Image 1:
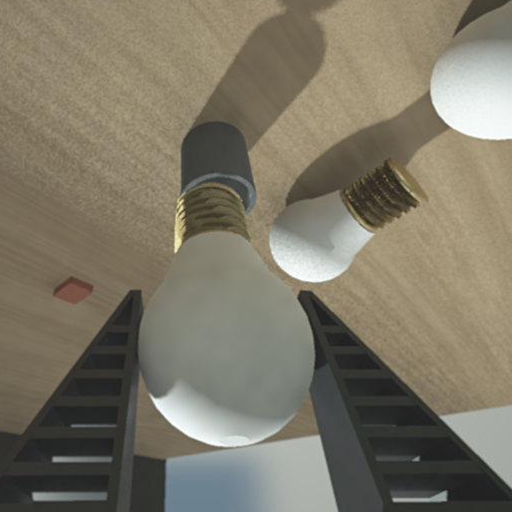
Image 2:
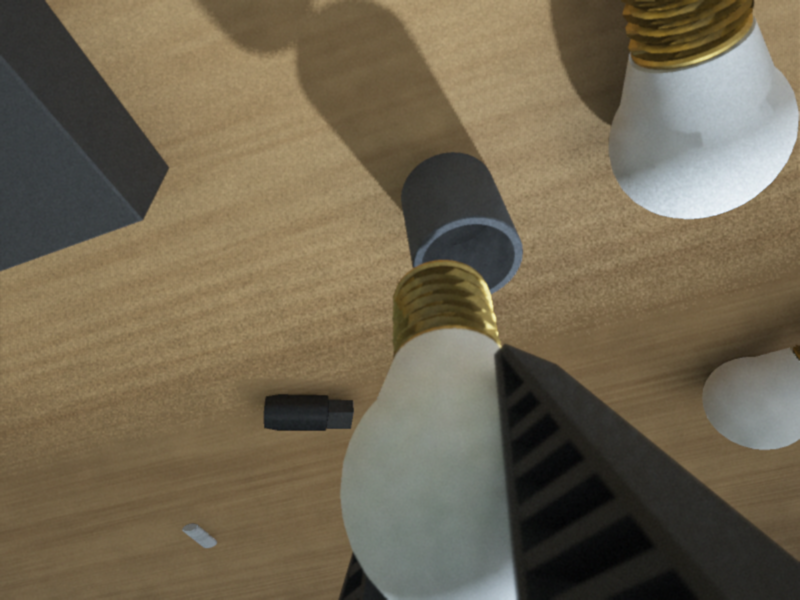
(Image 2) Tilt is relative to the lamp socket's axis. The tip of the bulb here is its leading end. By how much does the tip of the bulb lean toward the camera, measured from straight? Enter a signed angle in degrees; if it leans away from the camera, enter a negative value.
-4.6°

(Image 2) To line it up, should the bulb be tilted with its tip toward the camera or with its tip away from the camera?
Tilt it 4.6° with its tip toward the camera.

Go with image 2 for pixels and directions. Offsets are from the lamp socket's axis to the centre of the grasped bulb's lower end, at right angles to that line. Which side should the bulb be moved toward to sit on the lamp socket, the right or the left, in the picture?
right

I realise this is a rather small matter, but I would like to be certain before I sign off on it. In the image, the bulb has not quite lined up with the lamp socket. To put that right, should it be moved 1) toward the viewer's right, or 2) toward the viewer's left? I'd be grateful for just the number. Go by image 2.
1

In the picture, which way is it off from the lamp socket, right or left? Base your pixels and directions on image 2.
left

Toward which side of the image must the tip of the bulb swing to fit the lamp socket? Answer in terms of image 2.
Left

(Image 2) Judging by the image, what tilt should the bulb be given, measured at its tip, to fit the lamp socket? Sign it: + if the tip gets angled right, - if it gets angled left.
-3.9°
